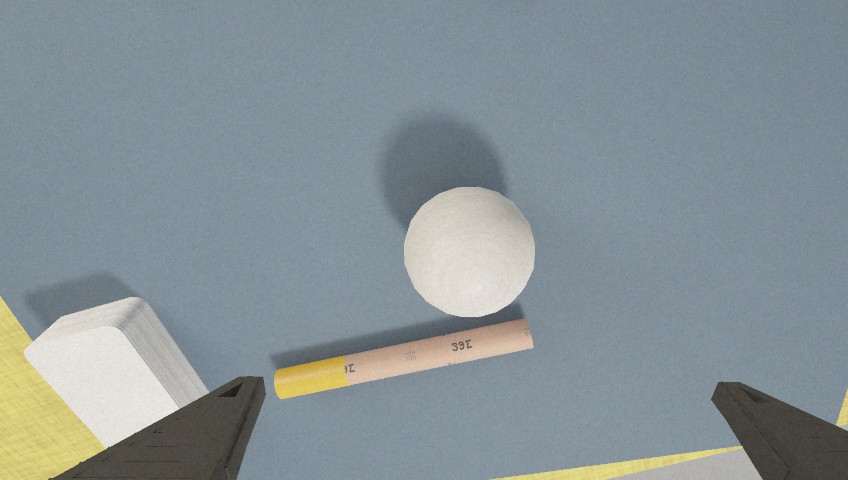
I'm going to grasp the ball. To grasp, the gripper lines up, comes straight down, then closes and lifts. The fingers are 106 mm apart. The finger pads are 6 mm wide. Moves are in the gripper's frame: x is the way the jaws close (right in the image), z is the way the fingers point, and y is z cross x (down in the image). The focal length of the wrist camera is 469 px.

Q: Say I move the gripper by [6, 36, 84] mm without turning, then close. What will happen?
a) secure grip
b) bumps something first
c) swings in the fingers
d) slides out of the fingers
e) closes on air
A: d

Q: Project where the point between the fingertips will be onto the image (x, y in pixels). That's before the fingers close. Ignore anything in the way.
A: [468, 306]

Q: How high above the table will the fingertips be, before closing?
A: 40 mm

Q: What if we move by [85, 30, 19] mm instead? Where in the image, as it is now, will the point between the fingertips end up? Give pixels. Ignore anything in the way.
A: [749, 418]

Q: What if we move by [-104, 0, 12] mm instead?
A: [72, 347]

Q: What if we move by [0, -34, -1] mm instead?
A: [511, 267]

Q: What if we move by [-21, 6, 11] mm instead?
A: [405, 373]

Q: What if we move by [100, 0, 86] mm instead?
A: [706, 234]

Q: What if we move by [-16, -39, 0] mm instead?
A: [432, 237]

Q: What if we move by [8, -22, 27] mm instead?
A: [515, 252]

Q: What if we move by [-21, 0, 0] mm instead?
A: [405, 387]
